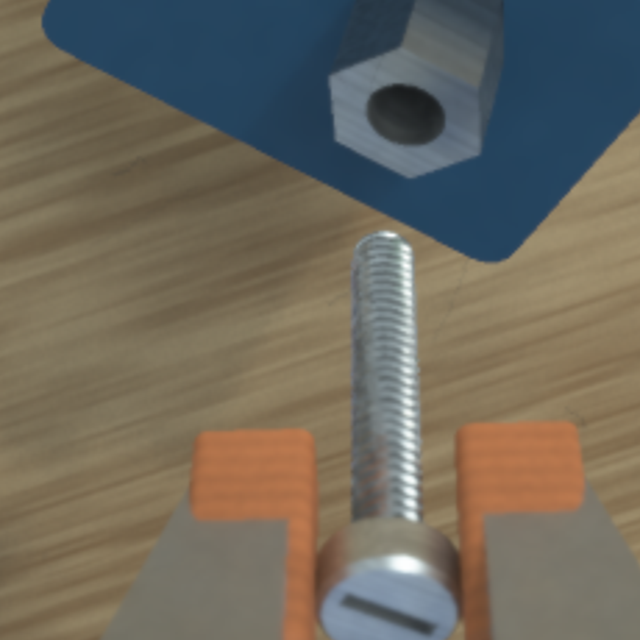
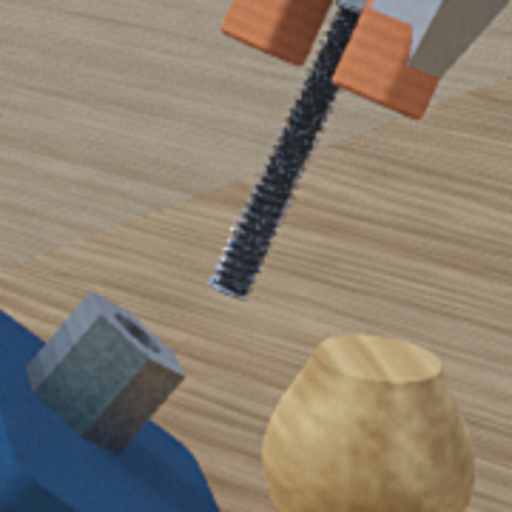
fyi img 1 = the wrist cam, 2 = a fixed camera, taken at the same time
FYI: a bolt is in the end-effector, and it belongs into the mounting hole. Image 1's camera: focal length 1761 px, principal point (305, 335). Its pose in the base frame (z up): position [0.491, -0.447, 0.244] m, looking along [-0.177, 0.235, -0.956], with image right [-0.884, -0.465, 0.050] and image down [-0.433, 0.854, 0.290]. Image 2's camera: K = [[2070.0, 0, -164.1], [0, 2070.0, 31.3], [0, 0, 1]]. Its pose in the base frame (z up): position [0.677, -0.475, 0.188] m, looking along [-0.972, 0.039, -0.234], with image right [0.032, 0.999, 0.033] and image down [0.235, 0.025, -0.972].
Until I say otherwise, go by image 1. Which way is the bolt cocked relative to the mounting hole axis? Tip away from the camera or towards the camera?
away

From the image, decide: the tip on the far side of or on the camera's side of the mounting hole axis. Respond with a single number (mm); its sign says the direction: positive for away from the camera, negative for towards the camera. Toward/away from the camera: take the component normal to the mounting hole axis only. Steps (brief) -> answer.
Image 1: tip at (383, 254), mounting hole at (405, 115)
Image 2: tip at (227, 292), mounting hole at (138, 333)
Let g be the gap along the axis, d the offset away from image 1's camera, and s the offset to the right in image 1
s ≈ 1.4 mm
In image 1 it looks 11.0 mm out along the axis: 0.68 g + 0.73 d - 0.01 s = 11.0
In image 2 it looks 9.8 mm out along the axis: 0.98 g + 0.11 d + 0.15 s = 9.8
Solving: g = 9.0 mm, d = 6.7 mm
Answer: 6.7

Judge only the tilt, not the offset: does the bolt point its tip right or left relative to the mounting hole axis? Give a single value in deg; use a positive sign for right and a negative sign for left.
-10
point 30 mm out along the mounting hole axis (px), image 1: (319, 400)
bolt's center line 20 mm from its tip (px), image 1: (385, 422)
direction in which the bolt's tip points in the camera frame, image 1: [0.02, -0.63, 0.78]
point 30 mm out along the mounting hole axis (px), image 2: (318, 123)
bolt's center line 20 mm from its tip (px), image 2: (302, 127)
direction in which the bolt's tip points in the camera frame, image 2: [-0.40, 0.91, 0.09]
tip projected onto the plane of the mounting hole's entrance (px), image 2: (174, 353)
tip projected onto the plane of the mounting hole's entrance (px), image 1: (405, 177)

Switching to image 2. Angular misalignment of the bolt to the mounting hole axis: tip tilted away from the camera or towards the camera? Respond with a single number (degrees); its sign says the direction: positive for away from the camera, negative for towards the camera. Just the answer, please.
-1
